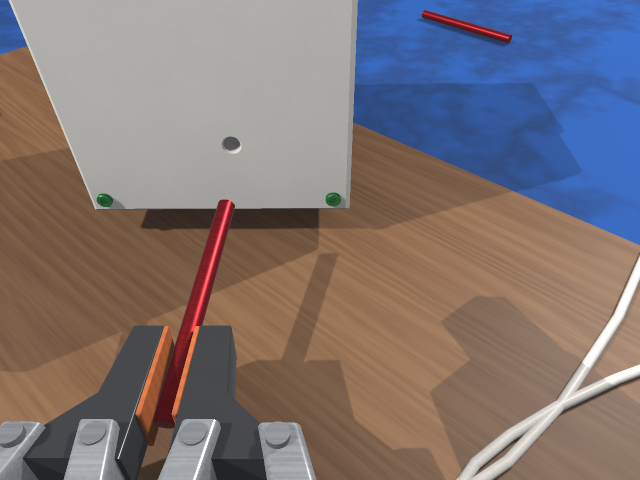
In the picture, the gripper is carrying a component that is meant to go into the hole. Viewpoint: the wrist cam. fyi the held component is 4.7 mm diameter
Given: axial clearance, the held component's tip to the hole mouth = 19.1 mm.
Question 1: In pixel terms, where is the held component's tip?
(226, 205)
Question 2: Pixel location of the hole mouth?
(231, 145)
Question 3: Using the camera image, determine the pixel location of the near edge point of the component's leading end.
(227, 199)
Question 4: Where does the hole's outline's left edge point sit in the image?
(223, 143)
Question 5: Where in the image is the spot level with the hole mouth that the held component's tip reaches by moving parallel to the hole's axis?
(235, 165)
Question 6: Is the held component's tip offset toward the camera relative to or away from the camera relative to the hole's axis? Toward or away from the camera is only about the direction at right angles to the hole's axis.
away
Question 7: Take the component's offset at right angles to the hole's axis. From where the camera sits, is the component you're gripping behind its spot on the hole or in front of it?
Behind
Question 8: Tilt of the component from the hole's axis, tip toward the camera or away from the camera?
toward
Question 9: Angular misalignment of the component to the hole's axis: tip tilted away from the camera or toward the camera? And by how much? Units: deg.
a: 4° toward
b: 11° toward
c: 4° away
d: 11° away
b
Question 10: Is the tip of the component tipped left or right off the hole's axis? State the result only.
right
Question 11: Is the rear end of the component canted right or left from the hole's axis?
left
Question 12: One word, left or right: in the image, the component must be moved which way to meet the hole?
left
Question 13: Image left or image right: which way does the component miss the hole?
Image right
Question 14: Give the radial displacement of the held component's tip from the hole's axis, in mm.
7 mm
